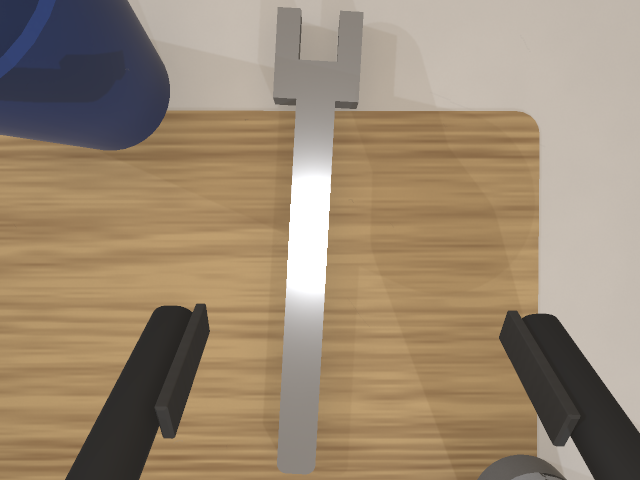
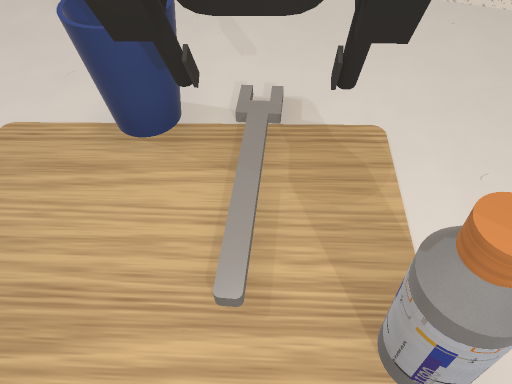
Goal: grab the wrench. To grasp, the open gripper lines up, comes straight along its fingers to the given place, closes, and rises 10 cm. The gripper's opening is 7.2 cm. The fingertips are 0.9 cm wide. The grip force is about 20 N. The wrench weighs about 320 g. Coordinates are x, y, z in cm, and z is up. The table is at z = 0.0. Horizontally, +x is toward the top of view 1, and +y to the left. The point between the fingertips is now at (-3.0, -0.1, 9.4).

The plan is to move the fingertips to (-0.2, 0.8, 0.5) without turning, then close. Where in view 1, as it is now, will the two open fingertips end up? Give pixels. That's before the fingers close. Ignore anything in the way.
(237, 215) and (394, 218)

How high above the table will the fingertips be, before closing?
0.5 cm

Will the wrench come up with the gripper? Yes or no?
Yes

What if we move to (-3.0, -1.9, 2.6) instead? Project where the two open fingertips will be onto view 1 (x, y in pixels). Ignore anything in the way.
(294, 283) and (471, 287)

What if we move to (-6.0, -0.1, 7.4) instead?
(226, 403) and (471, 408)
